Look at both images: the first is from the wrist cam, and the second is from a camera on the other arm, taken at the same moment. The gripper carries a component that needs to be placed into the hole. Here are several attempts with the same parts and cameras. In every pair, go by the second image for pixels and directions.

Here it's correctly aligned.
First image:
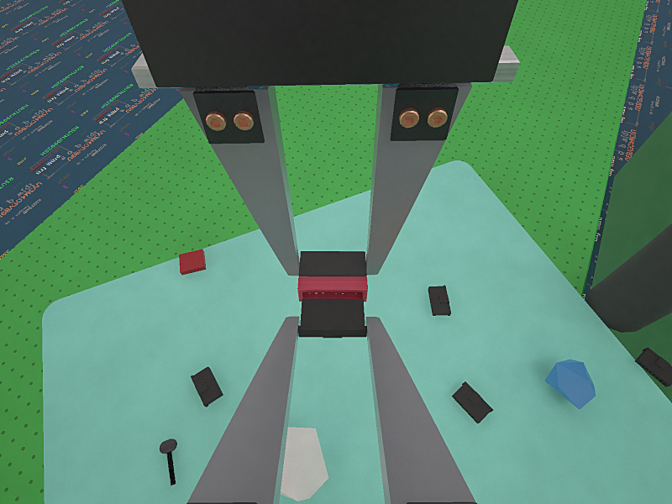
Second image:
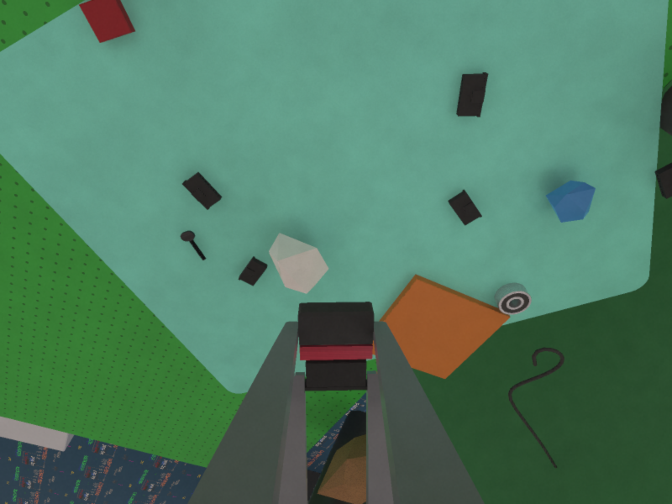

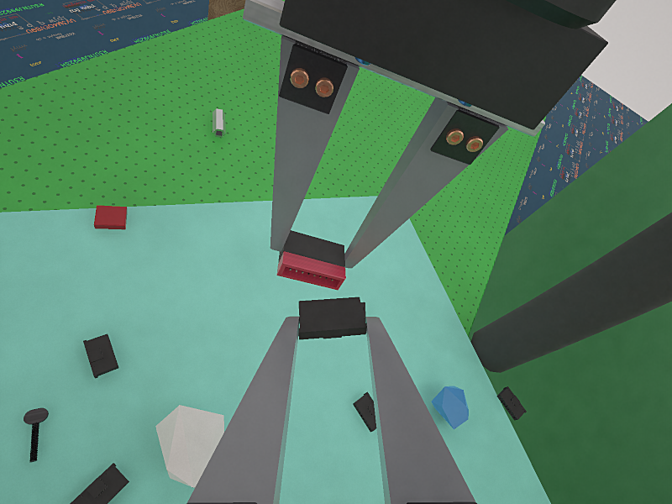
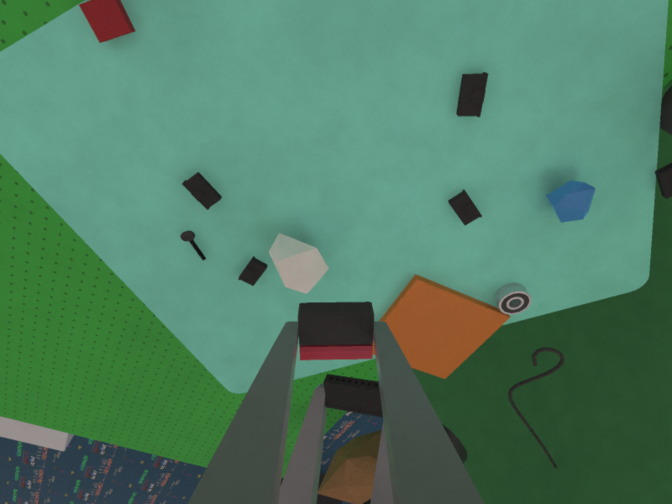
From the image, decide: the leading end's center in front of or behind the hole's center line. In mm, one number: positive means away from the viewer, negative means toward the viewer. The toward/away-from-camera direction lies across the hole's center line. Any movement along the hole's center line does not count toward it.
-2.3
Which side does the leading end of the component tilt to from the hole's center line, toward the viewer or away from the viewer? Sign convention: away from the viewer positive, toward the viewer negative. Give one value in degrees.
0
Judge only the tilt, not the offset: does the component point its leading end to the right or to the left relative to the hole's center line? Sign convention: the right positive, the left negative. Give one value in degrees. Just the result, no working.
-6
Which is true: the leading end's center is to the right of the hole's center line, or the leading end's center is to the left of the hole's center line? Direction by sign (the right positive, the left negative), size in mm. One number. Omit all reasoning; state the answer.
7.8
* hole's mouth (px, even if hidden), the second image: [335, 352]
